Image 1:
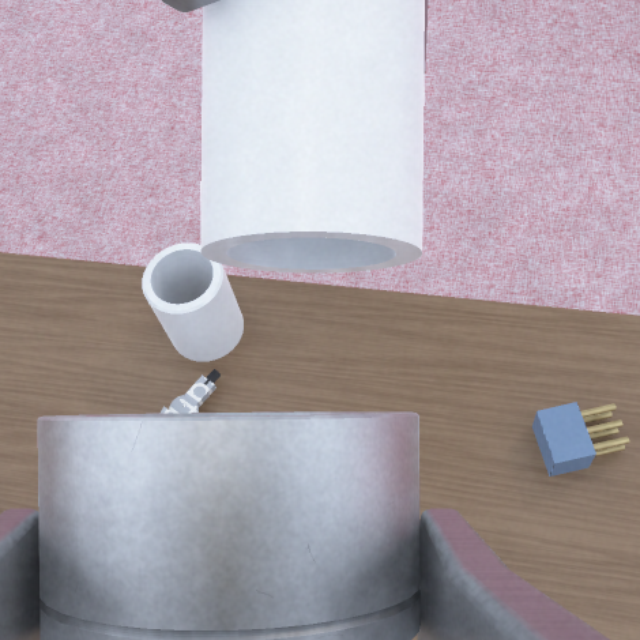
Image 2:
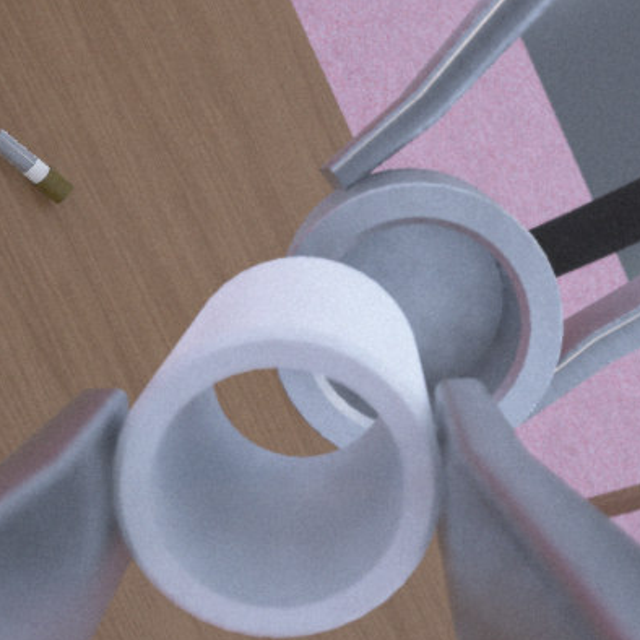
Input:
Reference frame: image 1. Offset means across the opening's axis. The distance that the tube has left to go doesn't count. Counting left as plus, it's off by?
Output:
-13.2 mm

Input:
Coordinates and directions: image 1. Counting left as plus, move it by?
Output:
13.2 mm

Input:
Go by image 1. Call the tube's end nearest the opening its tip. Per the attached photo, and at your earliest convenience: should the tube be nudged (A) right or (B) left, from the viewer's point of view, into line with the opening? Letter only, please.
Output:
B

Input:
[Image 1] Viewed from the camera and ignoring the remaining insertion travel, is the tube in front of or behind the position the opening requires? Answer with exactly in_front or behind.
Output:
behind
